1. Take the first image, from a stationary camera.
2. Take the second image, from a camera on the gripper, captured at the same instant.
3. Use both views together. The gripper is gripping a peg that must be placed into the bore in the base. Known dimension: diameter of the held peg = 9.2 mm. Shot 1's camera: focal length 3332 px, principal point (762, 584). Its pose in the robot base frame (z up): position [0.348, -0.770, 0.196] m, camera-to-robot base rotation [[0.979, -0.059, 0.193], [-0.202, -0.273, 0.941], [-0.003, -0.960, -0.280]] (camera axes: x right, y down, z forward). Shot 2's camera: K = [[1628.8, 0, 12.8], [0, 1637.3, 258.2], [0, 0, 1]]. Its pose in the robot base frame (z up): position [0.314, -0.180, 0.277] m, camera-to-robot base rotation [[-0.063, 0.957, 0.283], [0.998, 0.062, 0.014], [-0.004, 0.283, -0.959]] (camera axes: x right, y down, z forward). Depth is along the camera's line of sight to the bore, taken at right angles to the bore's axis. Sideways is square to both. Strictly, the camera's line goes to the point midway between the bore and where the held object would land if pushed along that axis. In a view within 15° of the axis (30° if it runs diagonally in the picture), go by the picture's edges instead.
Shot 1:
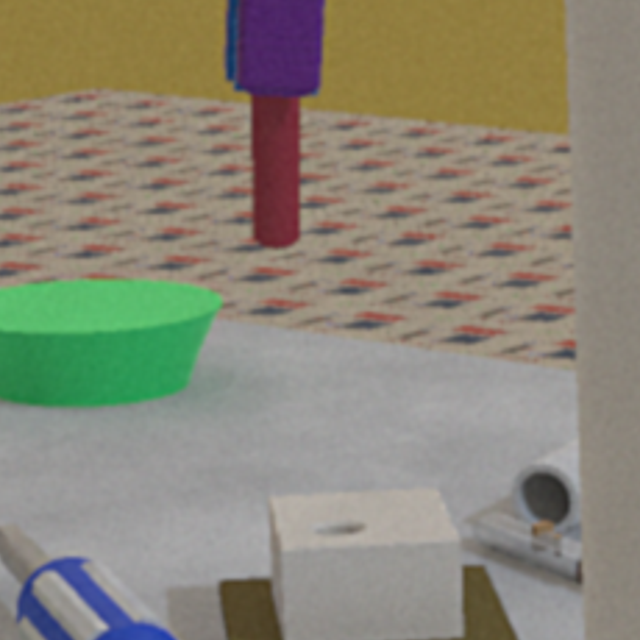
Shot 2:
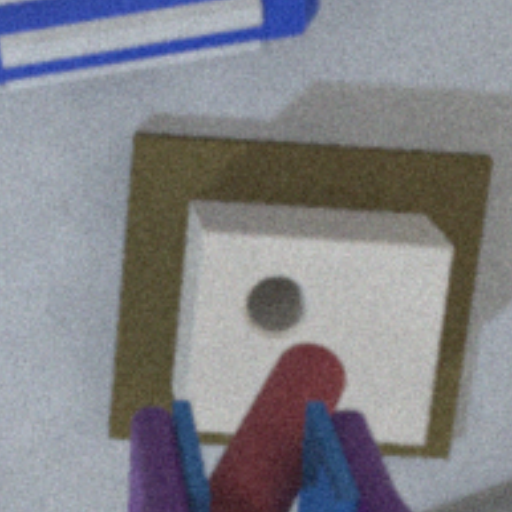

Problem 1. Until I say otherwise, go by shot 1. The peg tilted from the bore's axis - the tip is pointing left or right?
Left
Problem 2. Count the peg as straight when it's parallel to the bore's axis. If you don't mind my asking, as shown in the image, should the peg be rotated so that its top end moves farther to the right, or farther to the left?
Its top end should move 2° farther to the left.
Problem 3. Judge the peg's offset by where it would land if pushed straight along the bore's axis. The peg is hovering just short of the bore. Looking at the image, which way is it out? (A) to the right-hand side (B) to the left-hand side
B
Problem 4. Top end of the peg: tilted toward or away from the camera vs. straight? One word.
toward
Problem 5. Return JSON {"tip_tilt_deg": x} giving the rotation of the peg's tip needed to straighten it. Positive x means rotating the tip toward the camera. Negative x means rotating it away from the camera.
{"tip_tilt_deg": 19}
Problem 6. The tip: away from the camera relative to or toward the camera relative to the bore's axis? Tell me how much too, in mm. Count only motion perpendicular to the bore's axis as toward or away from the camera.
Toward, 6.2 mm
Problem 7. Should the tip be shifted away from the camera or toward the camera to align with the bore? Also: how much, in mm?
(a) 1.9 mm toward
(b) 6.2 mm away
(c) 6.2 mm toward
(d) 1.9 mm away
b
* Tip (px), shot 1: (276, 240)
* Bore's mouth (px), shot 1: (336, 527)
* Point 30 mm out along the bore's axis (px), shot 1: (330, 378)
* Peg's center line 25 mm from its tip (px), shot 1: (275, 122)
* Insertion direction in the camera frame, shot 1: [0.00, 0.96, 0.28]
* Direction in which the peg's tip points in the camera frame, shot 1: [-0.08, 0.82, 0.57]
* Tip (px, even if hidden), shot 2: (310, 374)
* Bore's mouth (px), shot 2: (277, 305)
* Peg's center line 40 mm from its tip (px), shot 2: (247, 499)
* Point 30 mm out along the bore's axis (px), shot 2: (308, 370)
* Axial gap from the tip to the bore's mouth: 58.6 mm
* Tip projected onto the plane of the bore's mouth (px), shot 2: (248, 246)
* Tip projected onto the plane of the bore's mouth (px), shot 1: (289, 537)
